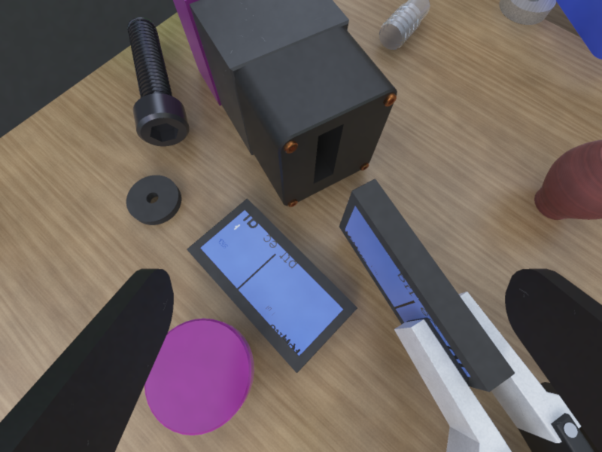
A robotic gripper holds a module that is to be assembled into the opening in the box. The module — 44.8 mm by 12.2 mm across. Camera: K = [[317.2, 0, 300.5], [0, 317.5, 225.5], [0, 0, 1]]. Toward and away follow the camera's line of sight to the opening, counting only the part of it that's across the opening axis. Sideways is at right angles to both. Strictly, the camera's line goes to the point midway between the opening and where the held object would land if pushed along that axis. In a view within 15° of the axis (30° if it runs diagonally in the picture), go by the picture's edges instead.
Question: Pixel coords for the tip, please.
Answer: (354, 205)
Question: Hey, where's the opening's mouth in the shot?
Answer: (326, 157)
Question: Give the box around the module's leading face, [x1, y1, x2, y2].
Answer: [338, 178, 375, 226]
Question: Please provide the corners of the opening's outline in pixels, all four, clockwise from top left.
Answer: (318, 136), (343, 123), (333, 174), (313, 184)
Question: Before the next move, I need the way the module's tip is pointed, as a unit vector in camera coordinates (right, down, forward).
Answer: [-0.49, -0.82, 0.29]
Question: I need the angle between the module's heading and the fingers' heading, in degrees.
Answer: 0°
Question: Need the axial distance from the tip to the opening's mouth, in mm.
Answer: 29.2 mm
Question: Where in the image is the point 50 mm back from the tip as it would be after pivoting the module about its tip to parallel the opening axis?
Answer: (414, 294)
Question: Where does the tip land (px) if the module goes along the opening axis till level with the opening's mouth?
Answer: (324, 160)
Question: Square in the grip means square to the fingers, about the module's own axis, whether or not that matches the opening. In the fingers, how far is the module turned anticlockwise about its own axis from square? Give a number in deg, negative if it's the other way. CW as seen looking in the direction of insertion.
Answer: 0
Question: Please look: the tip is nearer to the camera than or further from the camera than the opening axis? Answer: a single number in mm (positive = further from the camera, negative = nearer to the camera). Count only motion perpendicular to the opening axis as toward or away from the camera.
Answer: 0.8
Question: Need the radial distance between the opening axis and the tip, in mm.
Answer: 2.0 mm
